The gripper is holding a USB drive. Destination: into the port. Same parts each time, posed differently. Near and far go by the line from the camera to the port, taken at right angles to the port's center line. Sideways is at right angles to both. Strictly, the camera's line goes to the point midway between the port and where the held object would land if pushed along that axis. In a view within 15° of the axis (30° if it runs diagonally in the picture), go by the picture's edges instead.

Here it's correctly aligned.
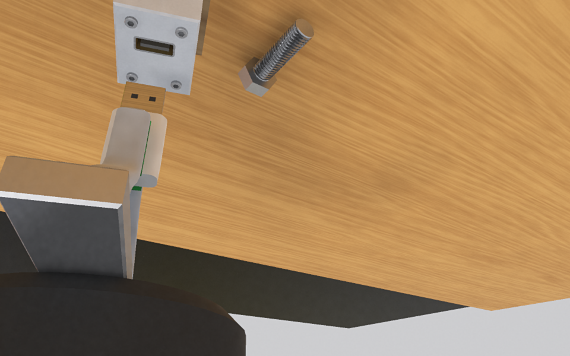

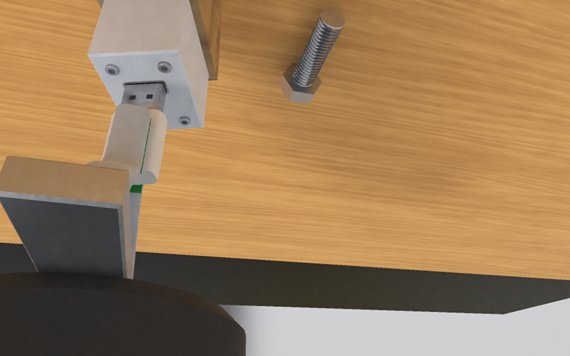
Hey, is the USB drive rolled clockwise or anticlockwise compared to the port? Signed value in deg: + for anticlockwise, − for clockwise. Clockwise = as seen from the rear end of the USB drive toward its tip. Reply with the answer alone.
0

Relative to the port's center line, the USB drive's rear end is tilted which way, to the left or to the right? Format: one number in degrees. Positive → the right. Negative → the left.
0

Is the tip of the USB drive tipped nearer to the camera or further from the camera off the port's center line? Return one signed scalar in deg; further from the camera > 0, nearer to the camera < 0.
0

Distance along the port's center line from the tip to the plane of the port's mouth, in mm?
0.1 mm

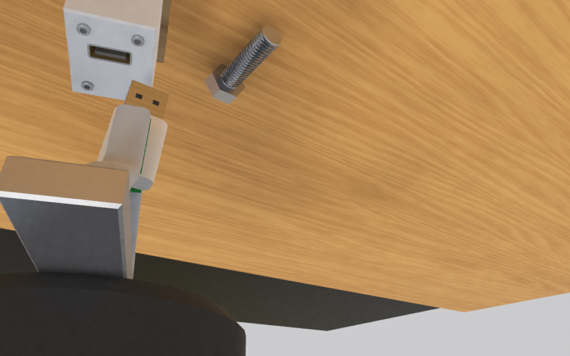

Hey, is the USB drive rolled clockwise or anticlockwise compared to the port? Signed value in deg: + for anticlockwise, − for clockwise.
-13

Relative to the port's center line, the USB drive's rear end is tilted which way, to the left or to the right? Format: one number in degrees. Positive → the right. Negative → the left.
-5

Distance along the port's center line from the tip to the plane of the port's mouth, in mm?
13.5 mm
